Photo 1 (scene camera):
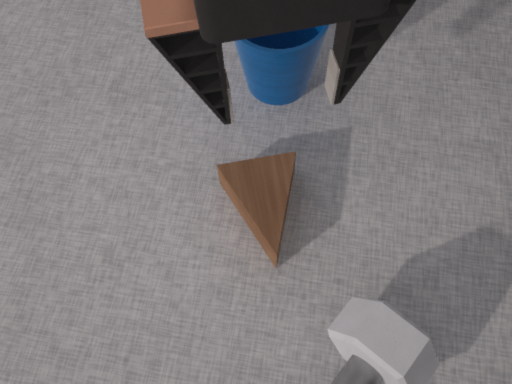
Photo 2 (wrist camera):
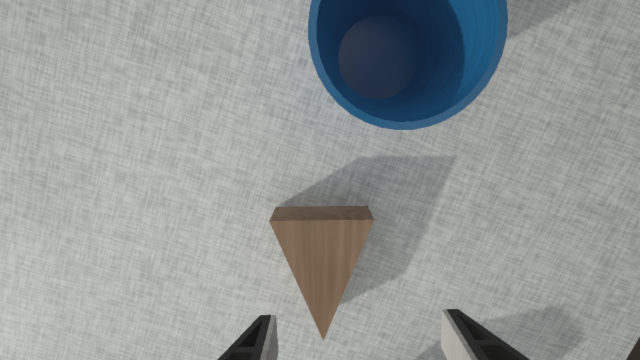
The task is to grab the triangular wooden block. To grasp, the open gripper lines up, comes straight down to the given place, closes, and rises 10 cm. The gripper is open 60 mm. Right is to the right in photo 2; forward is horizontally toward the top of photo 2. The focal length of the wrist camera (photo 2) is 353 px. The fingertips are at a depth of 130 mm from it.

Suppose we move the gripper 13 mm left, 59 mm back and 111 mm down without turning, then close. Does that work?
Yes

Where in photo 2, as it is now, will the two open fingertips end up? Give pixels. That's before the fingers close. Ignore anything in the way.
(281, 312) and (366, 309)

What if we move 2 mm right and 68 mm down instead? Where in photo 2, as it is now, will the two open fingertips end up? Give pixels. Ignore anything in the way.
(296, 258) and (404, 254)

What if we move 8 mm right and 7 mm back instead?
(300, 350) and (462, 345)

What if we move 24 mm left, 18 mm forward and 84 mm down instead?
(255, 217) and (356, 214)

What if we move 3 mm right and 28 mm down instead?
(293, 294) and (428, 290)

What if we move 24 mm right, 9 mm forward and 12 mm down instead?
(340, 294) and (493, 289)
